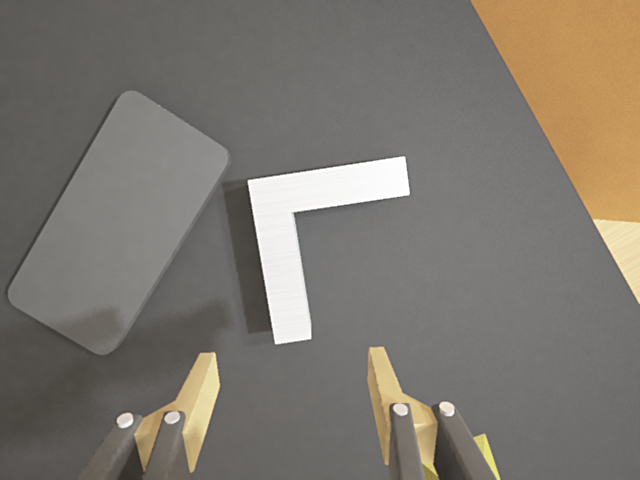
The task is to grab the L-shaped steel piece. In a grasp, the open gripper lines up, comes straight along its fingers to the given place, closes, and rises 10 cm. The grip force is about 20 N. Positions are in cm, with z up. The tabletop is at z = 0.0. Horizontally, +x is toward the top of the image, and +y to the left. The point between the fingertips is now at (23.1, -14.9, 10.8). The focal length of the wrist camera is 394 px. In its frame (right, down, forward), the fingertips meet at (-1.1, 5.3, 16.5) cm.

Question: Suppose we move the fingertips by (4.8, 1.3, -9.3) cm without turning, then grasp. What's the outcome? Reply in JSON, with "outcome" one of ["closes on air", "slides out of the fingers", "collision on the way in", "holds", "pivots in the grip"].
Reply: {"outcome": "holds"}
